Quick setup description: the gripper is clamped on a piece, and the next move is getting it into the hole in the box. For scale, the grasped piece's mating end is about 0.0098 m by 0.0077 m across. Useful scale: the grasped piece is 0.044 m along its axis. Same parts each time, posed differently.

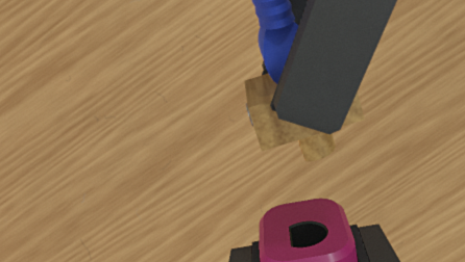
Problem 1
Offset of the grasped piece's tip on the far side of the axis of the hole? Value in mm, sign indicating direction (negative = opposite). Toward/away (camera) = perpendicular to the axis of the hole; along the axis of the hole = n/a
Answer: -0.9
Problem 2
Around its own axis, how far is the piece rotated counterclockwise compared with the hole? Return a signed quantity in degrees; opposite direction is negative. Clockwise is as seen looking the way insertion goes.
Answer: 3
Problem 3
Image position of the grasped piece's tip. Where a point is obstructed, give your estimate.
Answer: (314, 152)

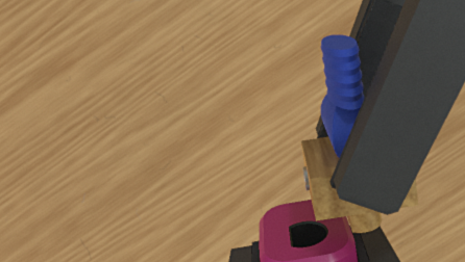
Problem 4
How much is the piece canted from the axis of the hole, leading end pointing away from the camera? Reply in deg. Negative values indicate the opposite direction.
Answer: -2
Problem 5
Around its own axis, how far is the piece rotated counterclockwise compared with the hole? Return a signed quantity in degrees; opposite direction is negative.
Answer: 0
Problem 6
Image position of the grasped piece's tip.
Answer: (360, 222)

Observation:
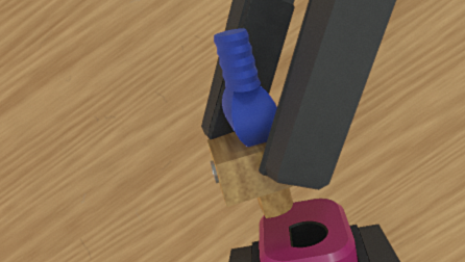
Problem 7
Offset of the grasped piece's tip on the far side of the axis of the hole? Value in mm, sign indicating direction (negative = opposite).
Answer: 2.8
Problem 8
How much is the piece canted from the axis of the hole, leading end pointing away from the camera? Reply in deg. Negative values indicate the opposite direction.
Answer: -5
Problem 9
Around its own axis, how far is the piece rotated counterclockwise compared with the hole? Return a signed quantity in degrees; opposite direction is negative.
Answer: 11
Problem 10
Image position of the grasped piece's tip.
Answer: (273, 208)
